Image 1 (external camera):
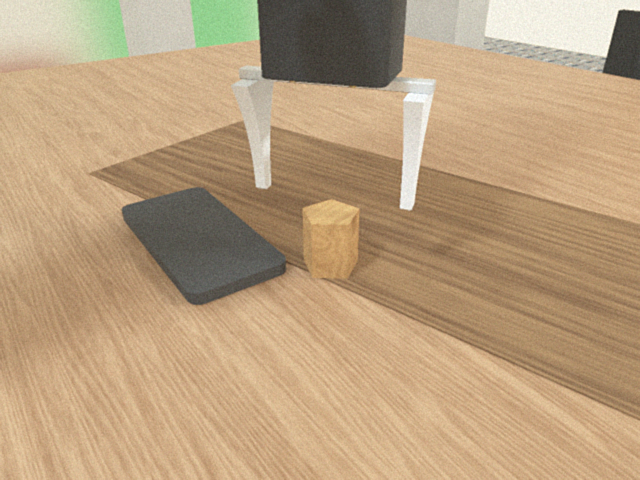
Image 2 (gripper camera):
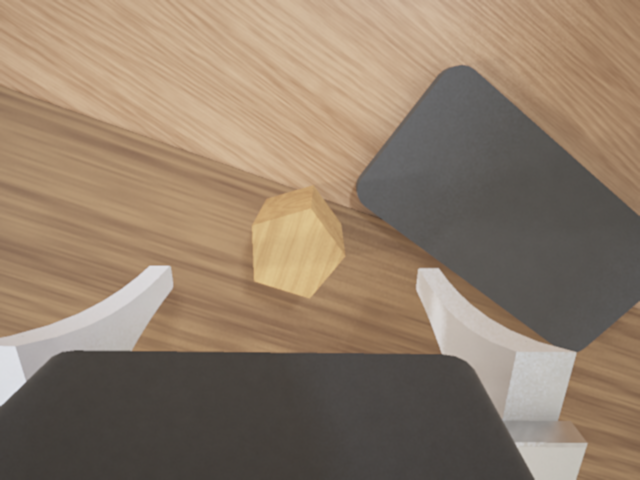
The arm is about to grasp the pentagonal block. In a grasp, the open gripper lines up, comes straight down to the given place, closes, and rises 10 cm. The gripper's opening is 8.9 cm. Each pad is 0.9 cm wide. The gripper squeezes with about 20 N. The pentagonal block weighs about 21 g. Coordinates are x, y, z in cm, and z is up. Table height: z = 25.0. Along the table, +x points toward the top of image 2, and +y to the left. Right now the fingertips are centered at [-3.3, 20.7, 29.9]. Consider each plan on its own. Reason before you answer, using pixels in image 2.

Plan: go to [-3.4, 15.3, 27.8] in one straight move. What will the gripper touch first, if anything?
Path of the gripper's tip: [294, 277] to [430, 257]
Height above the table: 4.9 cm to 2.8 cm
After 3.1 cm, a finger hits the pentagonal block at [255, 277].
Answer: The pentagonal block

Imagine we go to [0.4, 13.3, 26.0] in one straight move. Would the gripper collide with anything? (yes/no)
Path of the gripper's tip: [294, 277] to [474, 156]
Height above the table: 4.9 cm to 1.0 cm
After 3.6 cm, a finger hits the pentagonal block at [253, 241].
Answer: yes

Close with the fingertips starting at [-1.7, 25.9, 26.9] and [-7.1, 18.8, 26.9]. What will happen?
Open fingertips: [177, 210] and [342, 323]
Their height above the table: 1.9 cm
Way in: clear.
The fingers overlap it by 2.1 cm from their tips.
They meet a corner or a slope.
That's too steep for friction to hold.
Answer: It slips out as the fingers close.

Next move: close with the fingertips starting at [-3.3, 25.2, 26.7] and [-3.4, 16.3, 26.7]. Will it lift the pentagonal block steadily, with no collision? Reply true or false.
Open fingertips: [198, 244] and [401, 246]
Their height above the table: 1.7 cm
Way in: clear.
The fingers overlap it by 2.3 cm from their tips.
Width at the pads: 3.4 cm
Once gripped, the pads press on it head-on.
Weight: about 21 g
Center of mass: [297, 237], 0.5 cm horizontally from the middle of where it's gripped
The pads can hold that.
Answer: true

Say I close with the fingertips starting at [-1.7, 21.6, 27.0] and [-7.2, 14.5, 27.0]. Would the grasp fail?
Open fingertips: [278, 212] and [434, 325]
Their height above the table: 2.0 cm
Way in: a finger hits the pentagonal block at [255, 225].
Answer: Yes
